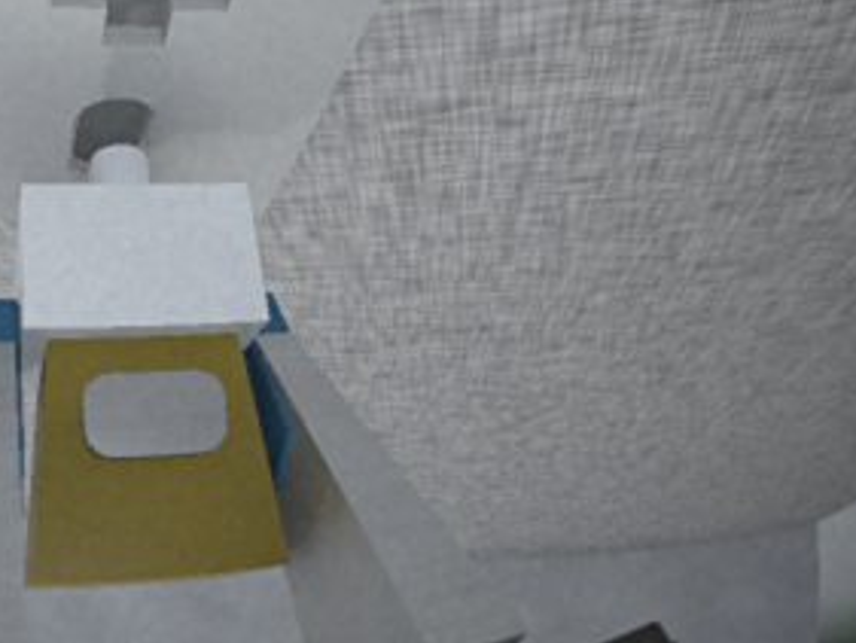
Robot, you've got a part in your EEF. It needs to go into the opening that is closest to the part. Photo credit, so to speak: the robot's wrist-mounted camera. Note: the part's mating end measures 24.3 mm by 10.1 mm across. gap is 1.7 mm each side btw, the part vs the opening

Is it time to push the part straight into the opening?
Yes. It's lined up and straight, so slide it straight in.

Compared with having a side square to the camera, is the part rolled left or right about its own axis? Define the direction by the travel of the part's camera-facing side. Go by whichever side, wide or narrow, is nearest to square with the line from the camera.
Right
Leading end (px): [113, 178]
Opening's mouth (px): [110, 144]
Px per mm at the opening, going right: 5.3
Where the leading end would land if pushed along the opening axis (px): [110, 144]
